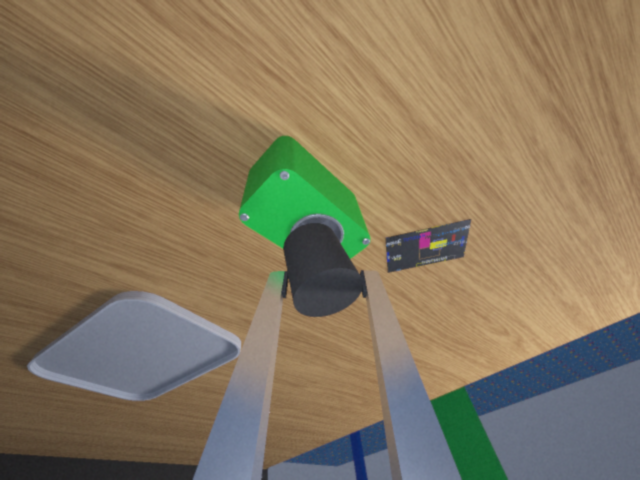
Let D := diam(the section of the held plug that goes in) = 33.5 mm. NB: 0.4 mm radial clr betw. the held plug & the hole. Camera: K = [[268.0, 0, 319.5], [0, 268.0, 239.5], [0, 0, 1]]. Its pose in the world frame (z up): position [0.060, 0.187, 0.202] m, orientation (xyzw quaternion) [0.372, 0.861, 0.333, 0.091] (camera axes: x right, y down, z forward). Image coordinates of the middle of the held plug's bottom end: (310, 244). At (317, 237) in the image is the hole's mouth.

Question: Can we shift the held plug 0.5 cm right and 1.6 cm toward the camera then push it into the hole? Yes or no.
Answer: No. That move goes the wrong way. Swing the held plug's back end 11 degrees left, pivoting on its leading end. Move the held plug 0.5 cm right and 1.6 cm away from the camera. Then guide it straight in.
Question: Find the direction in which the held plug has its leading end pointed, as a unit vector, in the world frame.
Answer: [0.13, -0.14, -0.98]
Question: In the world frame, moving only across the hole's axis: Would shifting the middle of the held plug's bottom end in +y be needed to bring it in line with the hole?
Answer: Yes
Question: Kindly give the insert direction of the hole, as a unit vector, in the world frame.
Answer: [0.00, 0.00, -1.00]
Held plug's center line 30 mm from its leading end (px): (324, 283)
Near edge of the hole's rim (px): (315, 217)
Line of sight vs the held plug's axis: 43 degrees
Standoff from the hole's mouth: 2.6 cm
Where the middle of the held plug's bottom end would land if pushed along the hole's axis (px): (307, 219)
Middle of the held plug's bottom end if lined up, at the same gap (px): (320, 263)
